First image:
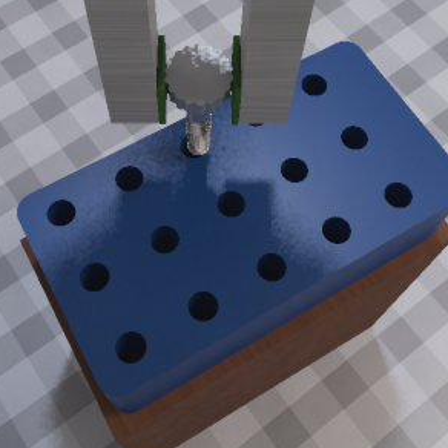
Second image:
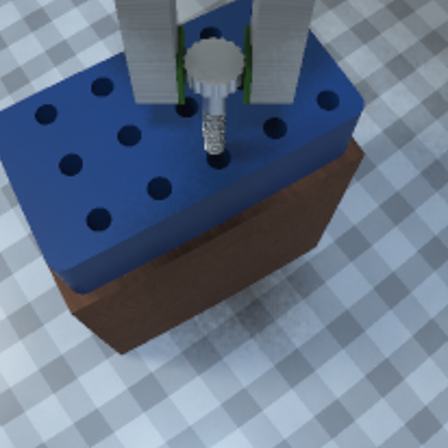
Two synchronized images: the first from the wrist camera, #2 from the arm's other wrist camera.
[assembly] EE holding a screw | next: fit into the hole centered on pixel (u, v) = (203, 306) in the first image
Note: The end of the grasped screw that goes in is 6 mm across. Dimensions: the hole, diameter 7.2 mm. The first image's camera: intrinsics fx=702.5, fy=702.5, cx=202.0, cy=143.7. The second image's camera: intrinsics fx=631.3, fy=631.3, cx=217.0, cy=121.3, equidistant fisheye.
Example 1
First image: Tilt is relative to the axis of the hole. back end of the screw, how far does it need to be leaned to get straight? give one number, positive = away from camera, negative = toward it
+5°
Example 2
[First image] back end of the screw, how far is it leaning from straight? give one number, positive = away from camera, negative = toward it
-5°
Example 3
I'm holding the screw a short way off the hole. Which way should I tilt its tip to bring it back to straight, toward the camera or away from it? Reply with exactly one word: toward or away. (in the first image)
toward
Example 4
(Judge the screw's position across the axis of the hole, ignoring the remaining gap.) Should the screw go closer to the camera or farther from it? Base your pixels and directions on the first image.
Closer
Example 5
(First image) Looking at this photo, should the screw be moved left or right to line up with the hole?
It should be moved right.
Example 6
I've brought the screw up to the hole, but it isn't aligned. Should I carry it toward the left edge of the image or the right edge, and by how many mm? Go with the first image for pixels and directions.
The right edge, 1.5 mm
